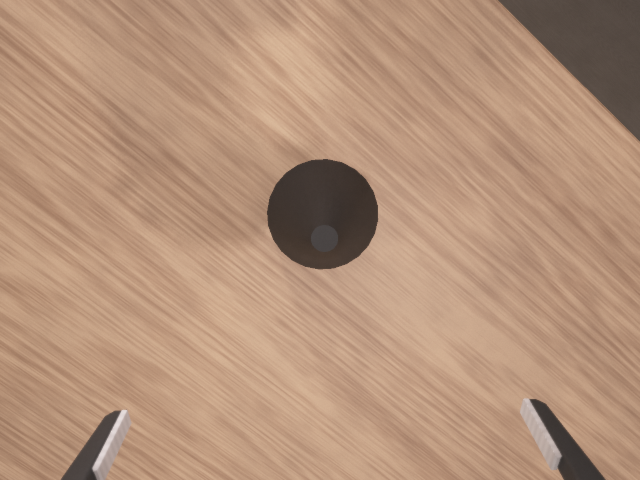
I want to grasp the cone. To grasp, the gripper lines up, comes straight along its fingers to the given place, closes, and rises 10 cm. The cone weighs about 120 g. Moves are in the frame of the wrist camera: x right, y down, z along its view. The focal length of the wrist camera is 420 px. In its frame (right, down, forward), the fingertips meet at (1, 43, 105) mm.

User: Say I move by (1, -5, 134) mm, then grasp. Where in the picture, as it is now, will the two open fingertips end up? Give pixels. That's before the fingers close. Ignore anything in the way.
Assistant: (238, 308) and (410, 303)

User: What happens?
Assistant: The fingers miss it, and close on air.

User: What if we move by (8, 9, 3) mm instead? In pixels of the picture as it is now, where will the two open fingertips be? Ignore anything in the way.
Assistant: (167, 447) and (548, 437)

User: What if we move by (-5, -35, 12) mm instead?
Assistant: (131, 272) and (483, 262)

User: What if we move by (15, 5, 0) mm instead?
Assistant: (188, 436) and (579, 425)
